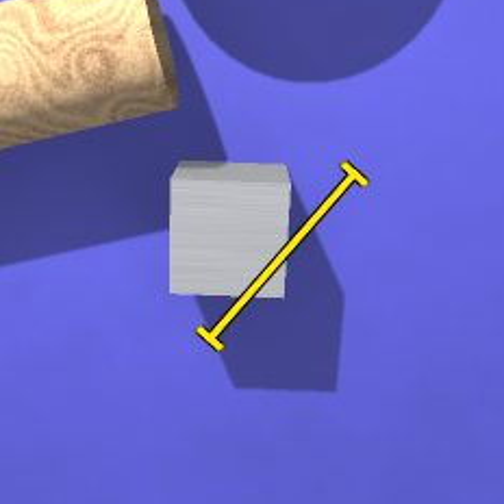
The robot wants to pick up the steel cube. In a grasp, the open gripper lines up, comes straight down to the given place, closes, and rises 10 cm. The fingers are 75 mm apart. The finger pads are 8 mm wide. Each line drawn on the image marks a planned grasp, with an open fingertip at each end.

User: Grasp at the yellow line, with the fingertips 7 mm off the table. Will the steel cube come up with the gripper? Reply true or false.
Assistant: false
